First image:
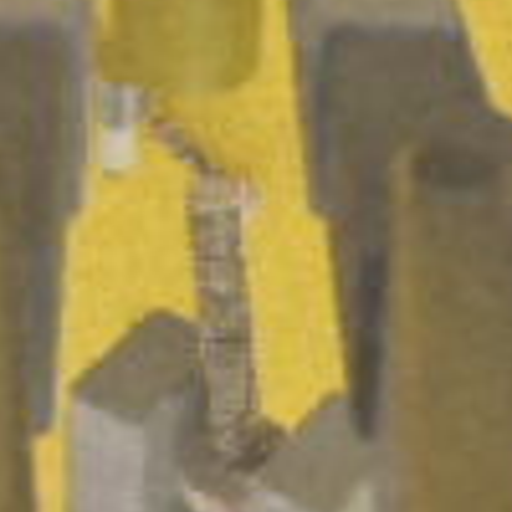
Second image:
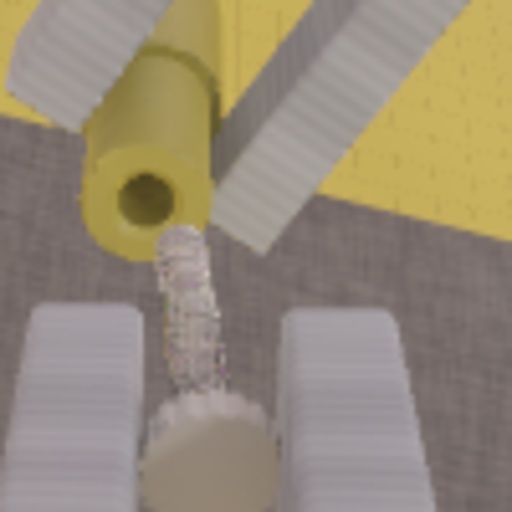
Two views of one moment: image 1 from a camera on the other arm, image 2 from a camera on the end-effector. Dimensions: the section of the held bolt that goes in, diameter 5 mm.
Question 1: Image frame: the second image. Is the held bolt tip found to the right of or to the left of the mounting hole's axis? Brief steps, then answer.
Leading end at (180,246), mounting hole at (145,205)
Gap along the axis ≈ 12.0 mm
Pushed straight in, it lands at (181,193)
Its miss has a component of 35.6 px to the right
Scale that way ≈ 9.93 px/mm
Offset = 35.6 / 9.93 = 3.6 mm
Answer: right
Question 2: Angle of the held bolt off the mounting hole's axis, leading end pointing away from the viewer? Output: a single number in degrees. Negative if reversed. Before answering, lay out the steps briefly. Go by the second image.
Leading end at (180,246)
30 mm back along its center line: (205,428)
If it were straight, that would be at (177,410)
The difference has a component of 18.4 px away from the viewer
At about 10.4 px/mm, that's 18.4 / 10.4 = 1.8 mm
Its tail end leans asin(1.8 / 30) = 3° that way, so its leading end points toward the viewer
Answer: -3
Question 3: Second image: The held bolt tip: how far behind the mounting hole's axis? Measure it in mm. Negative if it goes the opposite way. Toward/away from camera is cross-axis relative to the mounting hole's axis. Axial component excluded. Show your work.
The second image: leading end at (180,246), mounting hole at (145,205)
The first image: leading end at (210,190), mounting hole at (186,59)
Let g be the gap along the axis, d the offset away from the second image's camera, and s the offset to the right in the second image
s ≈ 3.6 mm
In the second image it looks 3.7 mm out along the axis: 0.42 g + 0.91 d - 0.02 s = 3.7
In the first image it looks 11.7 mm out along the axis: 0.83 g - 0.47 d + 0.29 s = 11.7
Solving: g = 12.0 mm, d = -1.4 mm
Answer: -1.4
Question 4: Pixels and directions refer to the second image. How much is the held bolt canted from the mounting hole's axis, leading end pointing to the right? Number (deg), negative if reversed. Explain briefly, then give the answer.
Leading end at (180,246)
30 mm back along its center line: (205,428)
If it were straight, that would be at (177,410)
The difference has a component of 29.1 px to the right
At about 12.21 px/mm, that's 29.1 / 12.21 = 2.4 mm
Its tail end leans asin(2.4 / 30) = 5° that way, so its leading end points to the left
Answer: -5
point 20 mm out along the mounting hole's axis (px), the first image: (184,238)
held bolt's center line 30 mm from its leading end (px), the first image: (236,434)
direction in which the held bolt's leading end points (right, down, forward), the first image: [-0.11, -0.87, -0.48]
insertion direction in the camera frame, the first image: [-0.01, -0.88, -0.48]
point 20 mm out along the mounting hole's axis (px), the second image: (140,298)
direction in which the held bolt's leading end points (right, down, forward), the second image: [-0.03, -0.59, 0.81]
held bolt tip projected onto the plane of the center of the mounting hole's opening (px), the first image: (212,79)
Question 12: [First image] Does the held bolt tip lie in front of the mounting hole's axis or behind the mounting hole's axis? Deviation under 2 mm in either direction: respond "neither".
in front
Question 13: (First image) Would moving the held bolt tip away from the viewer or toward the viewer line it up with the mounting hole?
away
